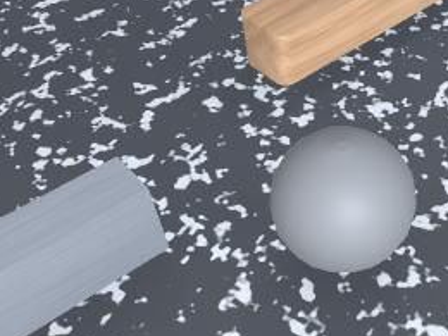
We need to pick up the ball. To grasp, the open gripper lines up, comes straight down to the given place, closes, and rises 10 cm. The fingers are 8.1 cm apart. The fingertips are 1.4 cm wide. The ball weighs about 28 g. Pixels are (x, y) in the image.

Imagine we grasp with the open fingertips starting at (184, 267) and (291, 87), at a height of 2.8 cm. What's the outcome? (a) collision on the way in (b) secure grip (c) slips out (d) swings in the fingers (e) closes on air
e
